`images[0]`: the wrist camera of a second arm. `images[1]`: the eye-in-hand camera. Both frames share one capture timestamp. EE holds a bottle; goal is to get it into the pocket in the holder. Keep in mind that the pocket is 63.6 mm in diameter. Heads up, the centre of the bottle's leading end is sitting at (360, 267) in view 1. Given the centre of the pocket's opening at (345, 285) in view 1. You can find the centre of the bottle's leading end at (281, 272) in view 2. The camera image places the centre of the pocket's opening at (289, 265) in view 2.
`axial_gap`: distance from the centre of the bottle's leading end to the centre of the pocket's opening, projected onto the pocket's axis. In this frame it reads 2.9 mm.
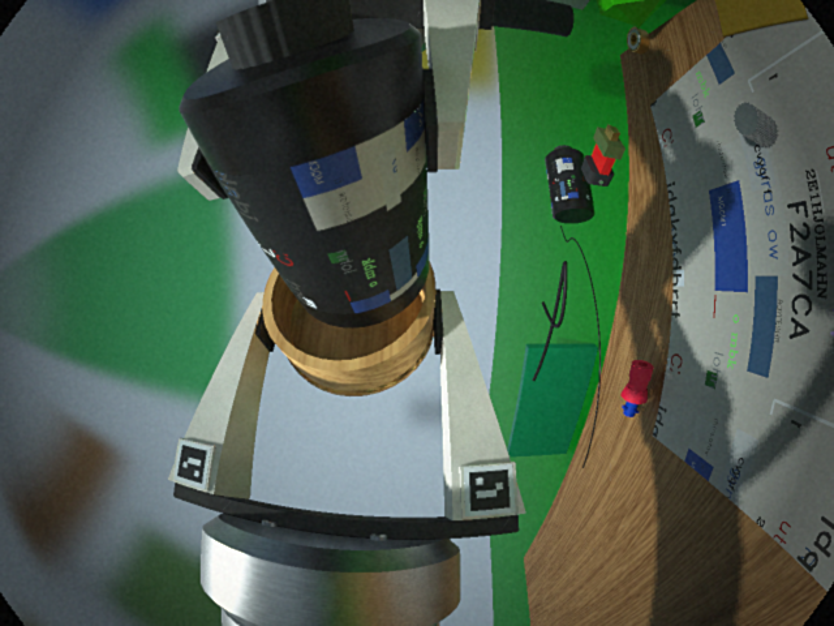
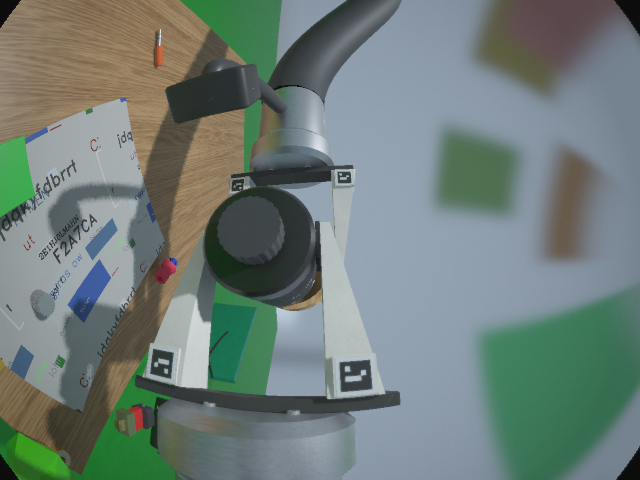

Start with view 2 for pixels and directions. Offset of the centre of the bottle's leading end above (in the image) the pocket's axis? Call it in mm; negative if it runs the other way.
-7

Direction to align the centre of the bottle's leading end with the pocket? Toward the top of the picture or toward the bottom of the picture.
Up

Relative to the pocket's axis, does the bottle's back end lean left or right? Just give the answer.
Right

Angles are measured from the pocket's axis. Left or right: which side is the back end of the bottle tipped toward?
Right

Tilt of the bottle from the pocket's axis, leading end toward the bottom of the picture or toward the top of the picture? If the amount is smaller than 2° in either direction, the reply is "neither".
Down
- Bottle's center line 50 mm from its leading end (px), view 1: (327, 164)
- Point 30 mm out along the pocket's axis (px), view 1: (329, 232)
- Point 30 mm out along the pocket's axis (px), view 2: (282, 257)
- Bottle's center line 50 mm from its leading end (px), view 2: (269, 256)
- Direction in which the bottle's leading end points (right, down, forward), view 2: [0.00, 0.32, 0.95]
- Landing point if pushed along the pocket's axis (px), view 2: (282, 273)
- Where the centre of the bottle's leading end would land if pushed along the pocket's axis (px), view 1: (361, 271)
